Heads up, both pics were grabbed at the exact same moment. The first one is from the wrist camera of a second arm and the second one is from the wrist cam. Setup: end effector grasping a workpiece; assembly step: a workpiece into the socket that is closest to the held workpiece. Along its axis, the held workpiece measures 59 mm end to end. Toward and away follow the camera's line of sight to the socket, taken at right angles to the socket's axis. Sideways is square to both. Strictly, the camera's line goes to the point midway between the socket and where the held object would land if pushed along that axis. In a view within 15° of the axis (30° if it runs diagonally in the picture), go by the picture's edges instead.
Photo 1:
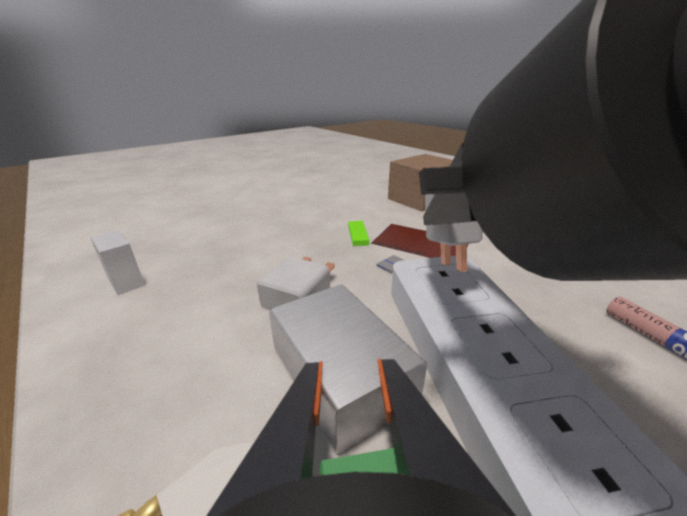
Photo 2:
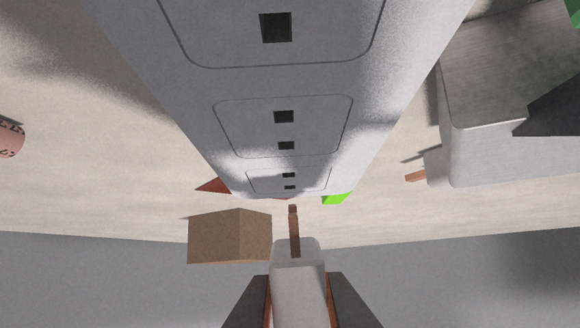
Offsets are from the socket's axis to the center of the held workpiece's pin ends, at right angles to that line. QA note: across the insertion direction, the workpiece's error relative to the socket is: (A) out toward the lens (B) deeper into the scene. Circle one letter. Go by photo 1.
A

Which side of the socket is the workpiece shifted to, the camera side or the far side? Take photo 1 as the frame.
The camera side, 2 mm.

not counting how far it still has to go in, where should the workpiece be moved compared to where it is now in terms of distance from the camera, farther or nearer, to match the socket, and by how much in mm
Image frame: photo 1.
farther, 2 mm

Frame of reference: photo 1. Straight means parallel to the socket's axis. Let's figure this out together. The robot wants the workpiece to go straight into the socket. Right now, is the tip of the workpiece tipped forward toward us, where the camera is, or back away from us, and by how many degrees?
Forward toward us, 17 degrees.

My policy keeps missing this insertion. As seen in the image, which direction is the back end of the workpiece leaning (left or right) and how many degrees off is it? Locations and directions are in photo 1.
Left, 11 degrees

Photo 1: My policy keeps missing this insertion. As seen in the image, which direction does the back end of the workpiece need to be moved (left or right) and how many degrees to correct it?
Right, 11 degrees
